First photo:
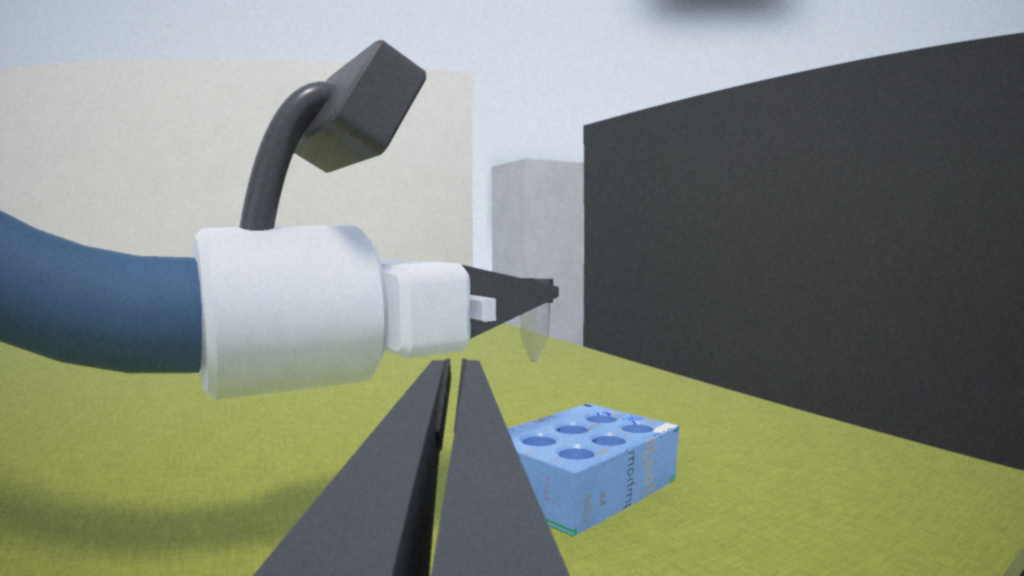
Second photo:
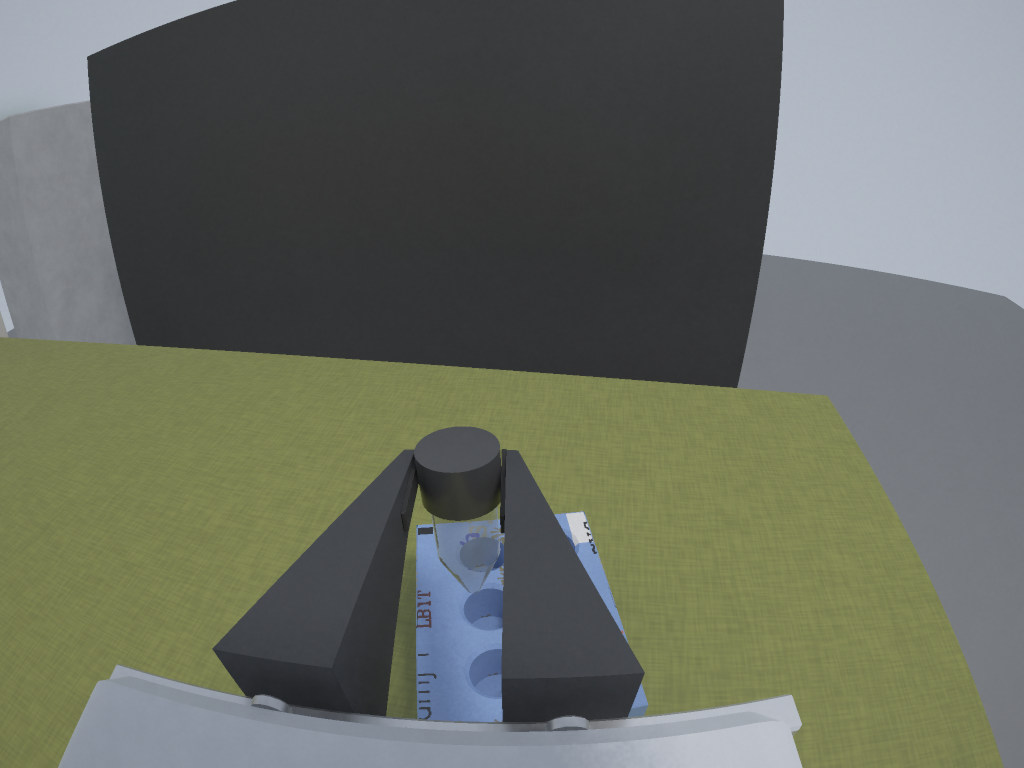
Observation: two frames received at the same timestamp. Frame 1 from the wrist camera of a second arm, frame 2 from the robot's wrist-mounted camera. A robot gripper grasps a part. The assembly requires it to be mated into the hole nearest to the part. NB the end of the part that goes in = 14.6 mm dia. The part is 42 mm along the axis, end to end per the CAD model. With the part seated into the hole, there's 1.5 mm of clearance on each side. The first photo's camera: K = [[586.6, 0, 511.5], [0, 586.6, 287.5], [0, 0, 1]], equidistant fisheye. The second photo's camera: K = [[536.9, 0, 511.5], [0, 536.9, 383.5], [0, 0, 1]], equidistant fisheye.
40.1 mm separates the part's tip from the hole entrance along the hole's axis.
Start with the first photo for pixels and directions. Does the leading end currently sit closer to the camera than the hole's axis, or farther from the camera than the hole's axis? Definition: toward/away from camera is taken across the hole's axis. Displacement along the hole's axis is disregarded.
Farther
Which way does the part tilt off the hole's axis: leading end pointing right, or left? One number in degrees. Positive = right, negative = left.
-1.5
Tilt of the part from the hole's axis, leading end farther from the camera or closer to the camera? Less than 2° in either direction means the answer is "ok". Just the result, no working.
Closer
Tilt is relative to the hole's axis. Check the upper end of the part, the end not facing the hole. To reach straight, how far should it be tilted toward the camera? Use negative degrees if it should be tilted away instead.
4.2°
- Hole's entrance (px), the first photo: (539, 439)
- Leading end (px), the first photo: (533, 361)
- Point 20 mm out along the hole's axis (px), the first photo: (539, 402)
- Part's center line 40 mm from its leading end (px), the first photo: (535, 281)
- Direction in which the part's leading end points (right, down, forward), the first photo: [-0.02, 1.00, 0.02]
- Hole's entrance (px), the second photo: (498, 670)
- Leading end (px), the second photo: (473, 588)
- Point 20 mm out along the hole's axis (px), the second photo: (496, 634)
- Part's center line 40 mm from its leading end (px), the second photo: (457, 454)
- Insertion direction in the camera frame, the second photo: [0.00, 0.87, 0.49]
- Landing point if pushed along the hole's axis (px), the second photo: (480, 668)
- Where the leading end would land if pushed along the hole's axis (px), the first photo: (533, 436)
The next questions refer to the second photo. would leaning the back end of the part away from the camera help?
no
